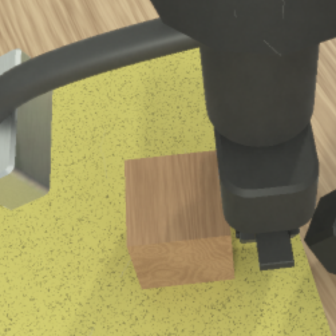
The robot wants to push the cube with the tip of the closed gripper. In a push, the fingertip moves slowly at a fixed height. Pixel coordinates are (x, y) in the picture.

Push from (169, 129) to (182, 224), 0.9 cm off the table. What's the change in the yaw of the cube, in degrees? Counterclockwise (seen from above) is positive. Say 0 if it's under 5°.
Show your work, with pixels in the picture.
In the picture, it goes mostly down.
The center of mass is at (180, 220). Projected to the push's height, it's at (183, 235).
The push's line passes through the center of mass.
Pushing down, through the center of mass, slides it with almost no turn.
Answer: 0
